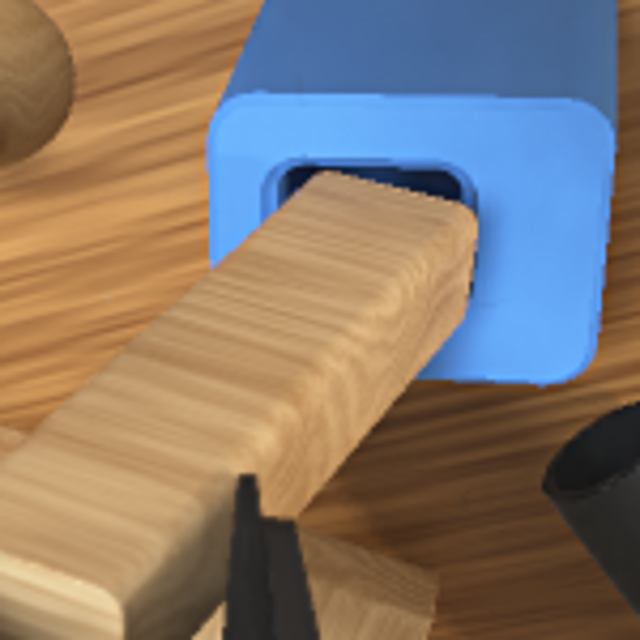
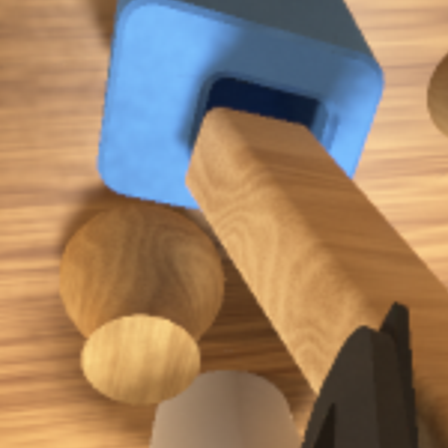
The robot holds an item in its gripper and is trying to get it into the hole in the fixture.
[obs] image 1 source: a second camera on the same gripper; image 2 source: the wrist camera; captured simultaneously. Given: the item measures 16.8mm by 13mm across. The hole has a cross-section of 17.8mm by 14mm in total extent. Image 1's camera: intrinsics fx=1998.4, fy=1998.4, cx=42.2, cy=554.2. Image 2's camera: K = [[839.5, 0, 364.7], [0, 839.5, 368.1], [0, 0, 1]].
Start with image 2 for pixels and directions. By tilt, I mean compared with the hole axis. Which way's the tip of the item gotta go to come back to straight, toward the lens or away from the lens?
Away

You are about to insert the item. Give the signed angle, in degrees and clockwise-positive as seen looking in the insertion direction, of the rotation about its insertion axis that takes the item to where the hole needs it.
-5°

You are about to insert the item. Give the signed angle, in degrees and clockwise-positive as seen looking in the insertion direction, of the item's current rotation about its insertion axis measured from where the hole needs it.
+5°

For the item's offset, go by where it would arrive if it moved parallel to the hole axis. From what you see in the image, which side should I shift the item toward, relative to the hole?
The right

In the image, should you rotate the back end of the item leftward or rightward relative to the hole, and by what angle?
Leftward, 15°

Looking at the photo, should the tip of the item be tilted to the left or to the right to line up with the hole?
To the right.

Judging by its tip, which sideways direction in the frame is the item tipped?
Left
